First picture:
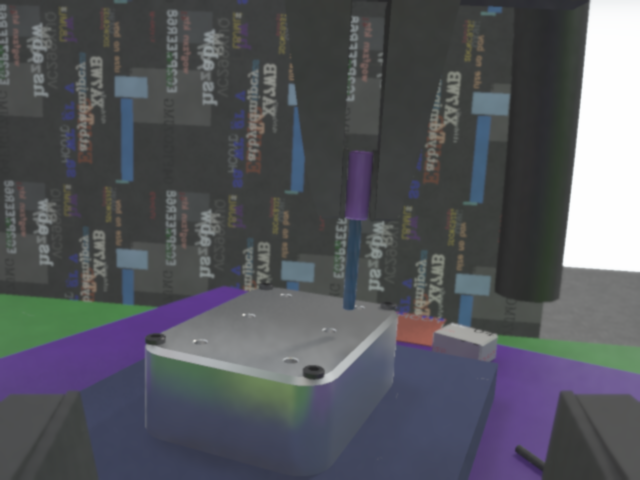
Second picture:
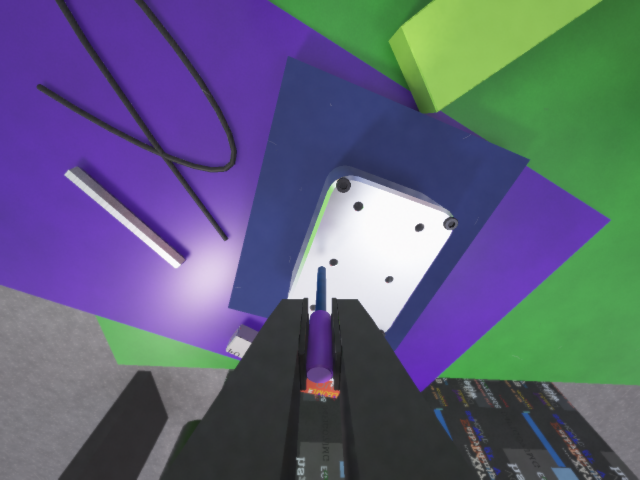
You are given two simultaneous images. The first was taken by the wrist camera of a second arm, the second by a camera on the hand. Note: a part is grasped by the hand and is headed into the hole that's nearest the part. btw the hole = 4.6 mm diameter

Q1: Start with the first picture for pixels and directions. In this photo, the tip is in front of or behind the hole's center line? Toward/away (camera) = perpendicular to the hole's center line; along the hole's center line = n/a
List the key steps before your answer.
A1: The first picture: tip at (348, 308), hole at (329, 330)
The second picture: tip at (321, 269), hole at (333, 262)
Let g be the gap along the axis, d the offset away from the first picture's camera, and s the offset to the right in the first picture
s ≈ 6.4 mm
In the first picture it looks 7.9 mm out along the axis: 0.95 g + 0.32 d = 7.9
In the second picture it looks 2.8 mm out along the axis: 0.52 g + 0.85 d - 0.09 s = 2.8
Solving: g = 8.8 mm, d = -1.4 mm
Final answer: in front
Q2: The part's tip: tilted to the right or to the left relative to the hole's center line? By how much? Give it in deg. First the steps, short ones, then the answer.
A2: Tip at (348, 308)
50 mm back along its center line: (360, 167)
If it were straight, that would be at (357, 167)
The difference has a component of 3.0 px to the right
At about 2.94 px/mm, that's 3.0 / 2.94 = 1.0 mm
Its rear end leans asin(1.0 / 50) = 1° that way, so its tip points to the left
Final answer: 1° left
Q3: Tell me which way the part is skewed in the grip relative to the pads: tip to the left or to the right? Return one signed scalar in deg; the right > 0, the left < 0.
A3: -1
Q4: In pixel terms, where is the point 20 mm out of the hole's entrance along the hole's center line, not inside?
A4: (332, 276)
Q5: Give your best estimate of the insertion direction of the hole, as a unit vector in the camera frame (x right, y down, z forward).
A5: [-0.05, 0.98, 0.18]
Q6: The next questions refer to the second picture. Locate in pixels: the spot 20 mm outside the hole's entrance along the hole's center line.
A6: (335, 285)
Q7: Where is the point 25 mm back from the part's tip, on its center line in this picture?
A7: (320, 303)
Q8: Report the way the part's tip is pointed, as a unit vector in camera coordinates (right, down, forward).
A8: [0.02, -0.44, 0.90]
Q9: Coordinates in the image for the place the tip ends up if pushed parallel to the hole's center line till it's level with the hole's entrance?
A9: (321, 260)
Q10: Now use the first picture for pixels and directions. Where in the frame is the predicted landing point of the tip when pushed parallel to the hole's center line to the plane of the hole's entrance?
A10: (347, 332)
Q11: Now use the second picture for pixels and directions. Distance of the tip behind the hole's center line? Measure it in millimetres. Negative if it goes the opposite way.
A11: -1.9
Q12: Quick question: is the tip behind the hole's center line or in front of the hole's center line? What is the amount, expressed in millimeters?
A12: 1.9 mm in front
